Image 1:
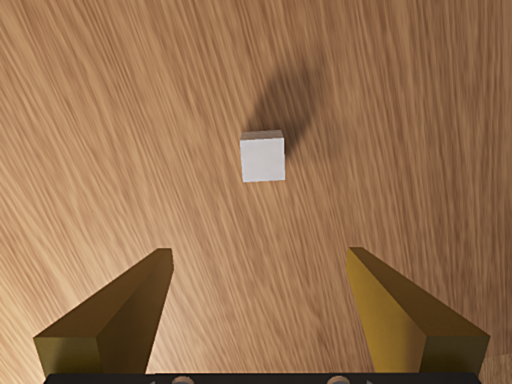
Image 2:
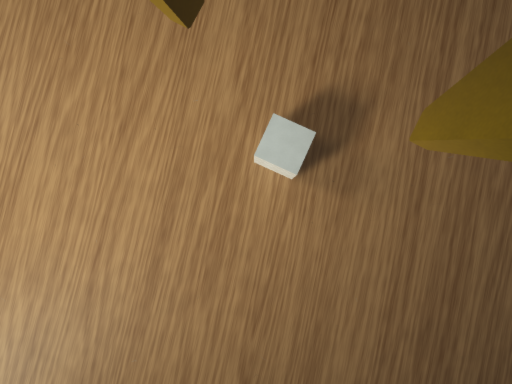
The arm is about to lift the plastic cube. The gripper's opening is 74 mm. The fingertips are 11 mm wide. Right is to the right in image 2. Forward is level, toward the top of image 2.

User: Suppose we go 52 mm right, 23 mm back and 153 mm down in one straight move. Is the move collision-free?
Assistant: No
